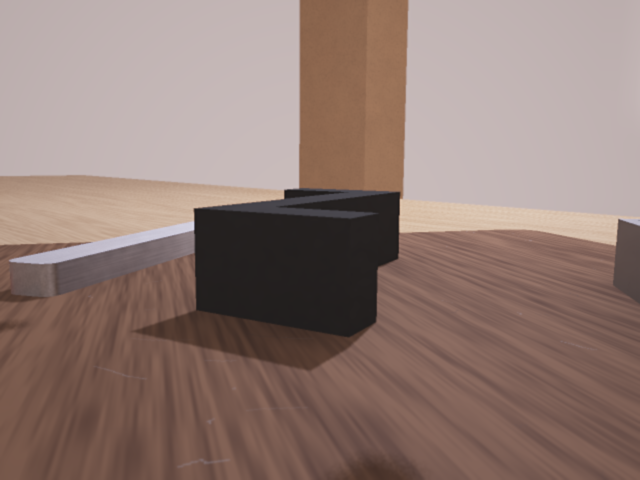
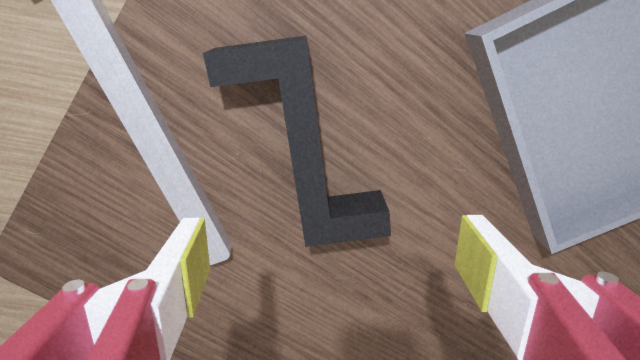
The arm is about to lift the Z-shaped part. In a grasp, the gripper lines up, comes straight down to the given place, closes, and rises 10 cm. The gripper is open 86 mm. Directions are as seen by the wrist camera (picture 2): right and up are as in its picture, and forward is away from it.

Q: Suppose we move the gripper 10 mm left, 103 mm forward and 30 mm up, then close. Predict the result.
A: The fingers miss it, and close on air.
